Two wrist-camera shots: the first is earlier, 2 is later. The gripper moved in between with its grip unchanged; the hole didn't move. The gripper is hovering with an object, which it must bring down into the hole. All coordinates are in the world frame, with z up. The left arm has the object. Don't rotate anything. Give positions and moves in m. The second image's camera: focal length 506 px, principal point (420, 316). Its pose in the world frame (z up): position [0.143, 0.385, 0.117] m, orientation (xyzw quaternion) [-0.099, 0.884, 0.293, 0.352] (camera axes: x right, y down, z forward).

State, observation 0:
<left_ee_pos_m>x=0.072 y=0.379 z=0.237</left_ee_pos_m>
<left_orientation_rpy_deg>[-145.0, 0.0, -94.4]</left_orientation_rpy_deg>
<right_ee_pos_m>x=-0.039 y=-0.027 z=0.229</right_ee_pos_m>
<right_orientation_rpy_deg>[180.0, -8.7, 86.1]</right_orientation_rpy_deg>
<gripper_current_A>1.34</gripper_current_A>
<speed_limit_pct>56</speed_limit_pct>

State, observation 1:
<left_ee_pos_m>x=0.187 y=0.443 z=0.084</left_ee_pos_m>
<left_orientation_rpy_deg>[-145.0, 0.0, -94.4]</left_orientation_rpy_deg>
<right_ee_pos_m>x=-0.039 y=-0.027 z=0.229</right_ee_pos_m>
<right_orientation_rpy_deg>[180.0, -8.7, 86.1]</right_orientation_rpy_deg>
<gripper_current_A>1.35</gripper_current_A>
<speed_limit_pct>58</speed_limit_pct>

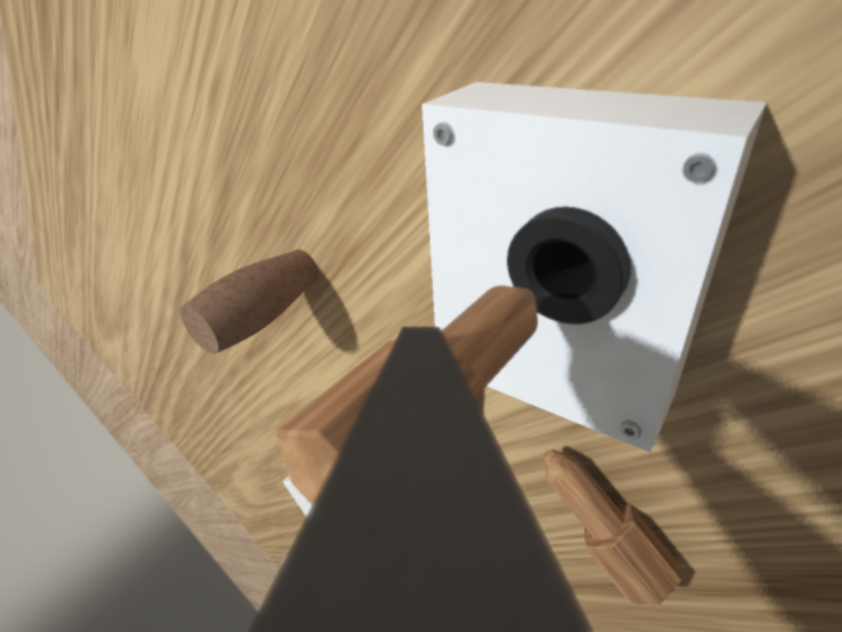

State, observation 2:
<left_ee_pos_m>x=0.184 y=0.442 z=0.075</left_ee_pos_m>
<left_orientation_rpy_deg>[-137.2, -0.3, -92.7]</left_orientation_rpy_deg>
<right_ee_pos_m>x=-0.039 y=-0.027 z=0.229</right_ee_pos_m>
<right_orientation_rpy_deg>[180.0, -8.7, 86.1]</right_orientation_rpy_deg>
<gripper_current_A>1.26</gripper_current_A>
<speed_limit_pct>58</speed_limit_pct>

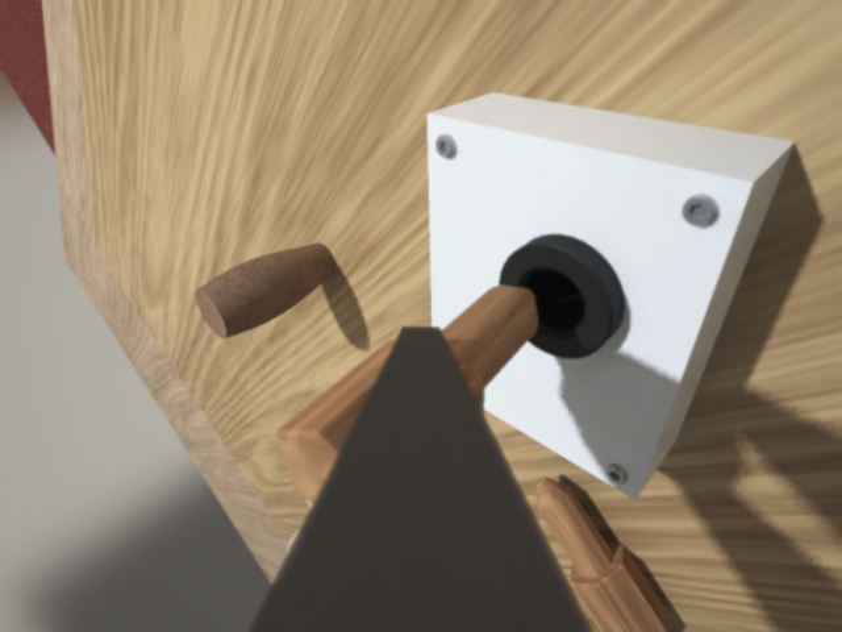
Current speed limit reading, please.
58%

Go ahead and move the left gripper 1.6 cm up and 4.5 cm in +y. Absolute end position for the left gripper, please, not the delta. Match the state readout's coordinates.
x=0.184 y=0.487 z=0.091

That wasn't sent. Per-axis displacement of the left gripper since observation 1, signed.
x=-0.003 y=-0.001 z=-0.009
